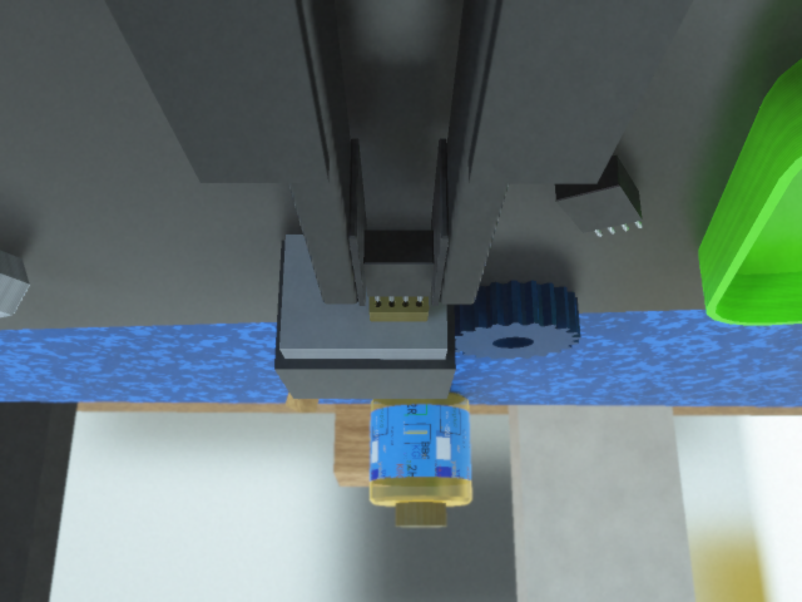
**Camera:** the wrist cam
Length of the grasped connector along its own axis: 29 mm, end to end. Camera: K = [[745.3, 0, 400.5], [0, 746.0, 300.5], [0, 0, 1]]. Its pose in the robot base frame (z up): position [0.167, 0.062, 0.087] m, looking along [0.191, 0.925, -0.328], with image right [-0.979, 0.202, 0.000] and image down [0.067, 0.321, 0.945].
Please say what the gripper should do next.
It's lined up and straight, so push it straight in.
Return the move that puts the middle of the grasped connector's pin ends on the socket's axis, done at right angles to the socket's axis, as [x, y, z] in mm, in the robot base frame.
[0.0, 0.0, -0.1]
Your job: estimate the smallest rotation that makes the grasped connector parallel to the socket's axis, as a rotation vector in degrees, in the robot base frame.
[0, 0, 0]
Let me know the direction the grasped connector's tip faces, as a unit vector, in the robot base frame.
[0.21, 0.98, 0.00]
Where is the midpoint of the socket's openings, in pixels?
x=398, y=297
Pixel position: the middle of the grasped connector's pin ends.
x=398, y=292
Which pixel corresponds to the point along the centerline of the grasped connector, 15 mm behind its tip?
x=398, y=270
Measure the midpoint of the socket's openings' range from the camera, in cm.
19.1 cm
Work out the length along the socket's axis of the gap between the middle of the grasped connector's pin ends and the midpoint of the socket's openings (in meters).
0.0039 m
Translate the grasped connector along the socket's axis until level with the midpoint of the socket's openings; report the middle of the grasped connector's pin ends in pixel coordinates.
x=398, y=297
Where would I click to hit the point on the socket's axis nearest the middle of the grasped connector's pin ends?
x=398, y=291
